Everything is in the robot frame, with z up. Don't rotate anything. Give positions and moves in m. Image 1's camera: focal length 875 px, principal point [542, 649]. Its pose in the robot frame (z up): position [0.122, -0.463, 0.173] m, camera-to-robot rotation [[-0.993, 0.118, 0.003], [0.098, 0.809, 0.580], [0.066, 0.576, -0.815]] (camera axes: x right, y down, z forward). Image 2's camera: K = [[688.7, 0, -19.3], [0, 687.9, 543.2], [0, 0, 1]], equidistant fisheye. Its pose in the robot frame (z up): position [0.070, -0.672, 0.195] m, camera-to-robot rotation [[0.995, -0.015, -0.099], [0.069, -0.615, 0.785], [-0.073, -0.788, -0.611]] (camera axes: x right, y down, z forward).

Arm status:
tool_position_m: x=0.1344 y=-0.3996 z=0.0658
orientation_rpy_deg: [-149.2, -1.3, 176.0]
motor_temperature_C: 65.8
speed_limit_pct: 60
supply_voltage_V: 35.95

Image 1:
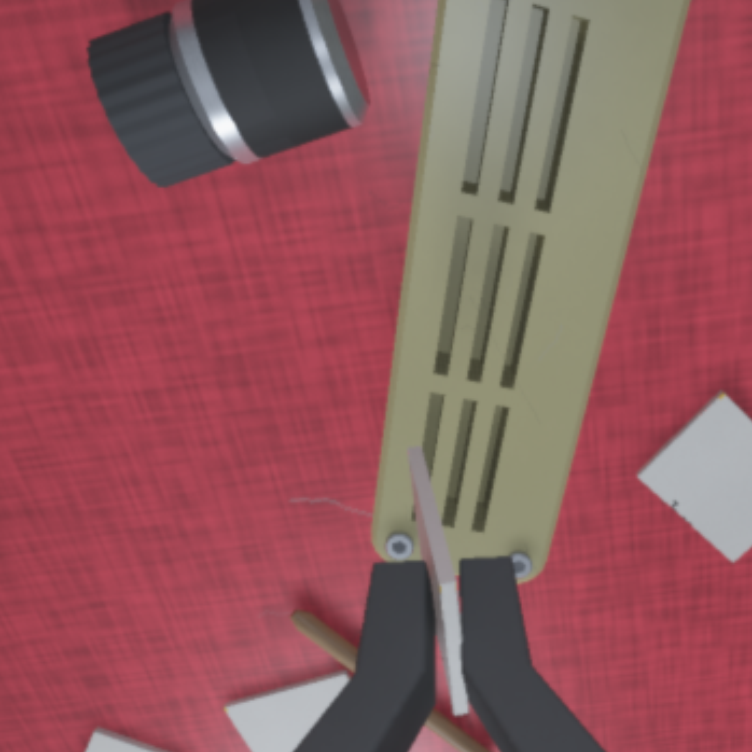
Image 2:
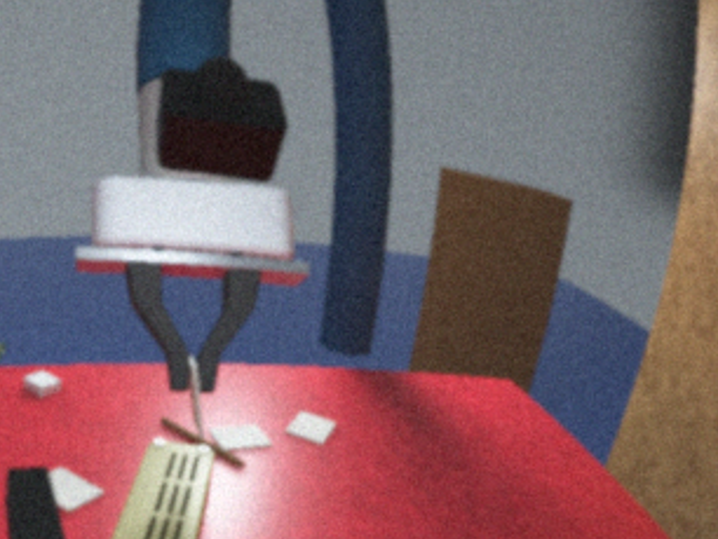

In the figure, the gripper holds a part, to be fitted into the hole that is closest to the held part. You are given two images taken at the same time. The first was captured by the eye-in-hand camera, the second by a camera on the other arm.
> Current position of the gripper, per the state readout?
x=0.1344 y=-0.3996 z=0.0658
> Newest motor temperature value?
65.8 C
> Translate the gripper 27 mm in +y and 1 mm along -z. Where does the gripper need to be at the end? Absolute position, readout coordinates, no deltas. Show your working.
Now at x=0.1344 y=-0.3996 z=0.0658
Move by x=0.0000 y=0.0270 z=-0.0010
x: 0.1344 + 0.0000 = 0.1344
y: -0.3996 + 0.0270 = -0.3726
z: 0.0658 - 0.0010 = 0.0648
Answer: x=0.1344 y=-0.3726 z=0.0648
